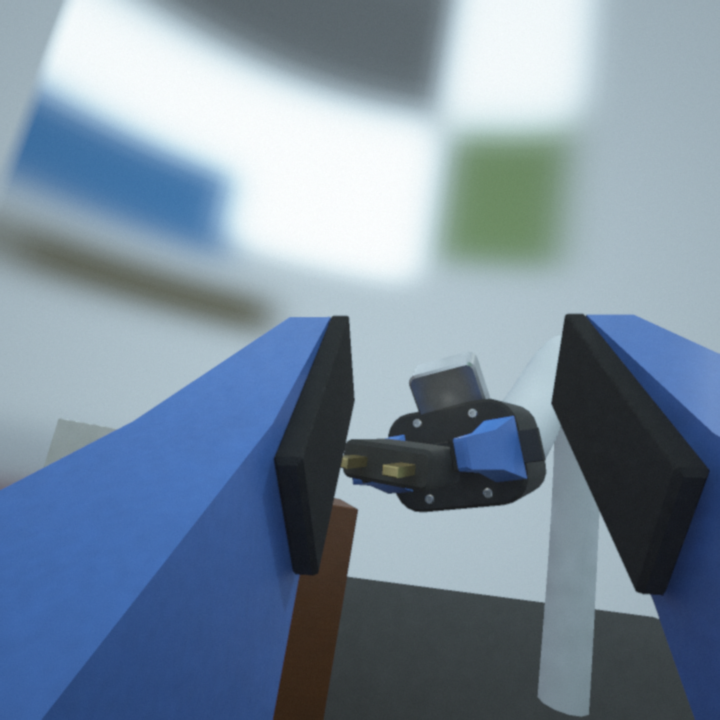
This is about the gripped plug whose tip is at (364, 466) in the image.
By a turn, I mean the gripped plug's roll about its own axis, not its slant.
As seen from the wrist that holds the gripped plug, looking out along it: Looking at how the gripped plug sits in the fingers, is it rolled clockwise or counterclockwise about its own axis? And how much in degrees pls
Counterclockwise, 16 degrees

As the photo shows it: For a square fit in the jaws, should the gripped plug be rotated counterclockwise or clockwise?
Counterclockwise
